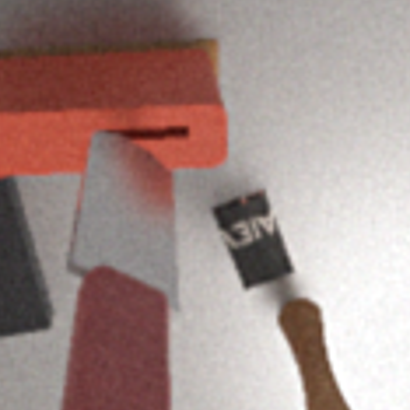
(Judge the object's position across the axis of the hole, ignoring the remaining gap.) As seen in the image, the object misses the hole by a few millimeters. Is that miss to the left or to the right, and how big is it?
To the left, 2.9 mm
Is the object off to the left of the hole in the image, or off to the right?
It's off to the left.
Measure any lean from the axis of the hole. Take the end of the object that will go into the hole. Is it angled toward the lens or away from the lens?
Toward the lens
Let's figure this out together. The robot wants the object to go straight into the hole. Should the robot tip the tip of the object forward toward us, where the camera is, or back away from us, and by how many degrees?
Back away from us, 3 degrees.
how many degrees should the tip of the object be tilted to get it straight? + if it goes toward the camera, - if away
-3°
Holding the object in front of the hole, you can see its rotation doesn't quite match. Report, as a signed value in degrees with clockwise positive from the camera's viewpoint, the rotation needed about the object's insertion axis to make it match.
-32 degrees
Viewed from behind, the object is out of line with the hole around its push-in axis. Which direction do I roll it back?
Counterclockwise
